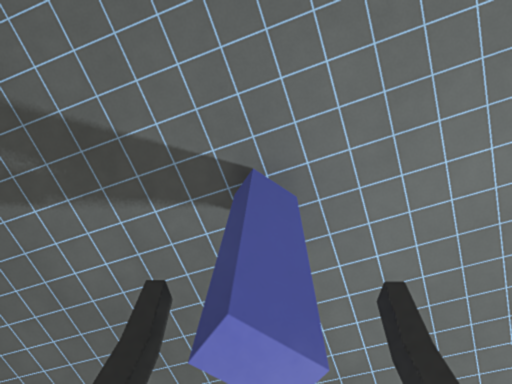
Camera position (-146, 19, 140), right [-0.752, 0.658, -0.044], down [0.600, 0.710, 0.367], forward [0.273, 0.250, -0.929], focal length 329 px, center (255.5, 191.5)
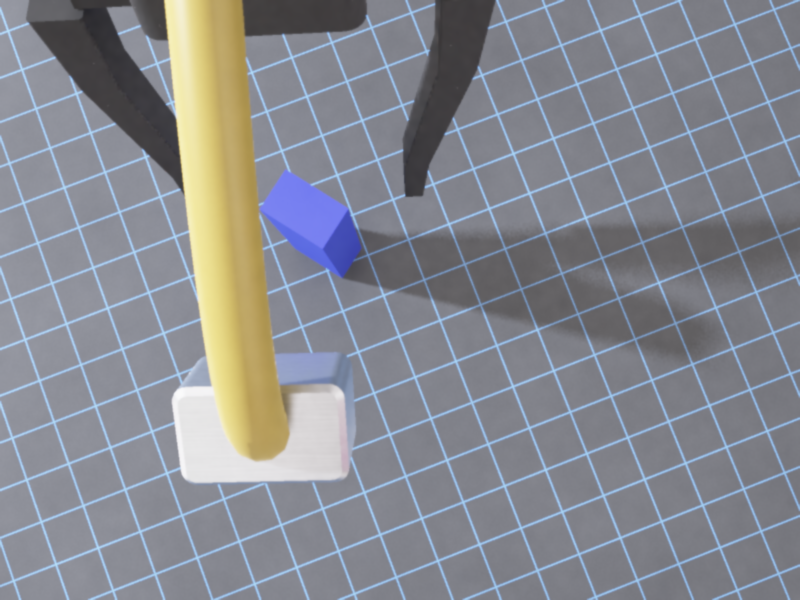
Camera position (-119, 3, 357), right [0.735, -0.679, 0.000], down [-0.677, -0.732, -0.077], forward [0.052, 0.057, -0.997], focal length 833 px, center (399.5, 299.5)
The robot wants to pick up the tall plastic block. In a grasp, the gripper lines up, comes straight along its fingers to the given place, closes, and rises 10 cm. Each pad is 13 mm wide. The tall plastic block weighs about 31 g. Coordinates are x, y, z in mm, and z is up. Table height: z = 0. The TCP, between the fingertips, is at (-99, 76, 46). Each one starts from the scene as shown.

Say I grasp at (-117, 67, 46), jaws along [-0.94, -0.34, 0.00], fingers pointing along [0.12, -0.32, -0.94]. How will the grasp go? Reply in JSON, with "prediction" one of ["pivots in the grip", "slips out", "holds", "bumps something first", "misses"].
{"prediction": "holds"}

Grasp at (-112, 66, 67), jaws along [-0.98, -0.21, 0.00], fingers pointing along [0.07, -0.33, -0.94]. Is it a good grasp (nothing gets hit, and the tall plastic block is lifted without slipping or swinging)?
Yes

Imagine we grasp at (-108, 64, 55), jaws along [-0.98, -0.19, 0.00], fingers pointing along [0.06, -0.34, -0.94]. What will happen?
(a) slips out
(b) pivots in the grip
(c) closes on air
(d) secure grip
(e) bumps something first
d

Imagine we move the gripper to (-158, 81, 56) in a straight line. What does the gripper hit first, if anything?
The tall plastic block

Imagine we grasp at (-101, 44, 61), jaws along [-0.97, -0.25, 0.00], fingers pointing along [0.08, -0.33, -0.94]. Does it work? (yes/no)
yes

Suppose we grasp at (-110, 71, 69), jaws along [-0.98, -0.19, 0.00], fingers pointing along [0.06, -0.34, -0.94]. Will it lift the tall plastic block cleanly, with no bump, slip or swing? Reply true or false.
true

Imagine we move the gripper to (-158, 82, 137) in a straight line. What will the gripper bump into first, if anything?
The tall plastic block

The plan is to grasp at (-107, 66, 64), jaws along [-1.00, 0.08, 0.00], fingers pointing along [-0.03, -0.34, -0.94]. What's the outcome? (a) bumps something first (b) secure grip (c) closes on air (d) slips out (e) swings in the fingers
b

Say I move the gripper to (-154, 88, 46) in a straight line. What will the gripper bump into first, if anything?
The tall plastic block
